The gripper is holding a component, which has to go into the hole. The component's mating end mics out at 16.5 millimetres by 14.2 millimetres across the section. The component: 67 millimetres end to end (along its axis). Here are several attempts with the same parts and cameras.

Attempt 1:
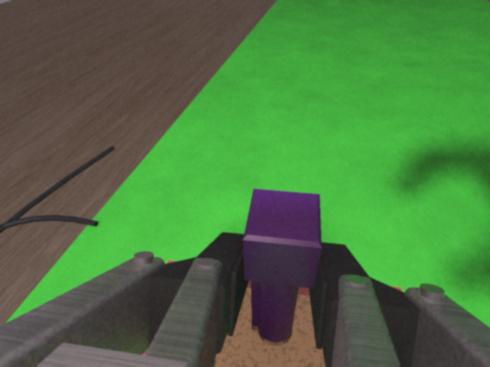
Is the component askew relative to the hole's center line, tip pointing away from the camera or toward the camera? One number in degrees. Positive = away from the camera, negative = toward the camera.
0
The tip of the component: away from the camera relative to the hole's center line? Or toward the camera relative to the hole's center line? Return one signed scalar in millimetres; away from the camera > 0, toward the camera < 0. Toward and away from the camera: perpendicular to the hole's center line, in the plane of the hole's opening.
0
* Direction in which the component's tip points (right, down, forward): [0.02, 0.75, 0.66]
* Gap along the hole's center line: 2 mm

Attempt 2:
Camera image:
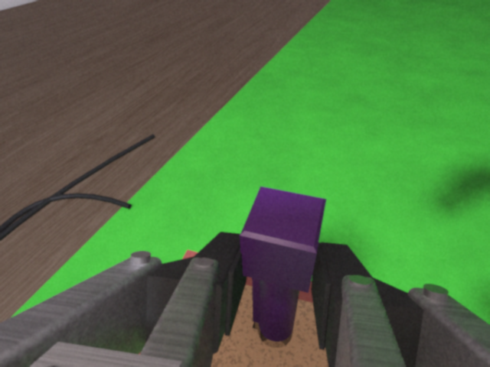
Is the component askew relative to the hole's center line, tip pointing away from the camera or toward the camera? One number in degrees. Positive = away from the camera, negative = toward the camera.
0
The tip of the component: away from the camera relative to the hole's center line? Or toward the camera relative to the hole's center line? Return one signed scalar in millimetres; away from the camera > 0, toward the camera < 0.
0
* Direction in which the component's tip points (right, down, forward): [0.03, 0.75, 0.66]
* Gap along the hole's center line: 5 mm

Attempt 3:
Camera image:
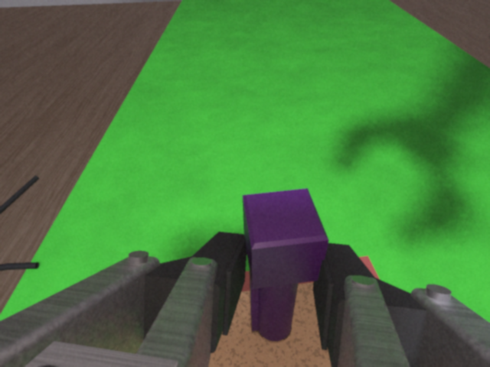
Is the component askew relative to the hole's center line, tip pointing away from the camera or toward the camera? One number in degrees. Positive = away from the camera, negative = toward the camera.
0
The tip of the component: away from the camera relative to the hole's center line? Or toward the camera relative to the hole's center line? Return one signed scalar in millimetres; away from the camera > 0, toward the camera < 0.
0
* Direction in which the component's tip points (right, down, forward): [0.03, 0.75, 0.66]
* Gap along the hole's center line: 0 mm

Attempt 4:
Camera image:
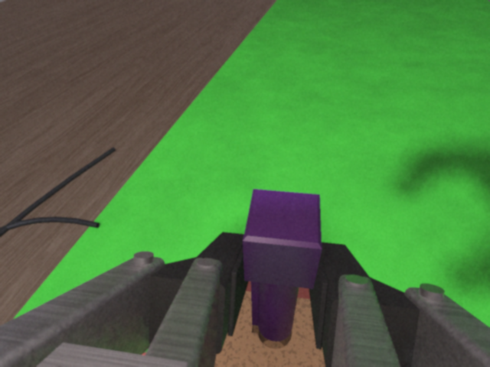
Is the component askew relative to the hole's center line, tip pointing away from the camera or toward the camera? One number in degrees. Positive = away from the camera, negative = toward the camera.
0
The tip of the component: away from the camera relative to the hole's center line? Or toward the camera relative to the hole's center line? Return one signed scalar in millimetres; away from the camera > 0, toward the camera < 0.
0
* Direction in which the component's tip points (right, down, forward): [0.03, 0.75, 0.66]
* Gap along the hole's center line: 6 mm

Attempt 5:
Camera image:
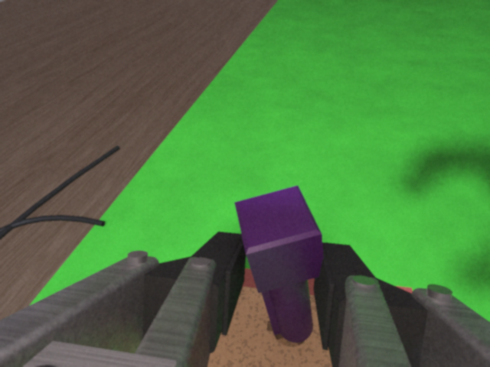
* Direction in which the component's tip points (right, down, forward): [0.19, 0.74, 0.64]
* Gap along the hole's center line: 4 mm

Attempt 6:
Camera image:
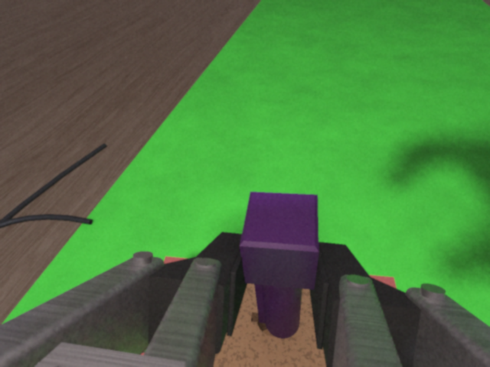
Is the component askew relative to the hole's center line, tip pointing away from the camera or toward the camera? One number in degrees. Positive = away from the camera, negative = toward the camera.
2
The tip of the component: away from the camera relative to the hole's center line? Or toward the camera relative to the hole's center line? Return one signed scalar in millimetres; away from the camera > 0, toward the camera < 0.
-2
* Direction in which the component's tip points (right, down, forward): [0.08, 0.73, 0.68]
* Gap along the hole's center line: 3 mm

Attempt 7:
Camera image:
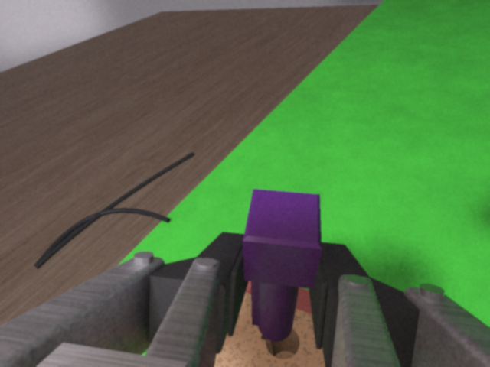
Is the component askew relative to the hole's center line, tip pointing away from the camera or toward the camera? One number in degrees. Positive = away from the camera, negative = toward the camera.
3
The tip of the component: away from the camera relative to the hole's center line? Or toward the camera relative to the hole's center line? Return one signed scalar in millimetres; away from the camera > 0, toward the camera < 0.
1
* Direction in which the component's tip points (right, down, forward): [0.03, 0.75, 0.66]
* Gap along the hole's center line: 14 mm

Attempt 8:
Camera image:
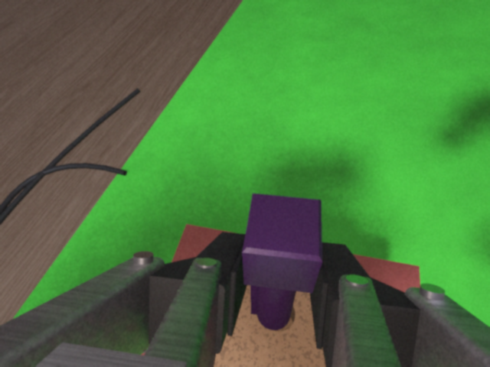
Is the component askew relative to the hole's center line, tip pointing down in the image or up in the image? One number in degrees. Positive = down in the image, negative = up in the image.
6
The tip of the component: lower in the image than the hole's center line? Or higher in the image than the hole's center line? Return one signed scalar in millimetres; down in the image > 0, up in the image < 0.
1
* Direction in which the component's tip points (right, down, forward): [0.02, 0.67, 0.74]
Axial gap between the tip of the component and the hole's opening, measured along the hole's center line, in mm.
Hard to tell when looking along the axis: roughly 0 to 7 mm. A side view would help.
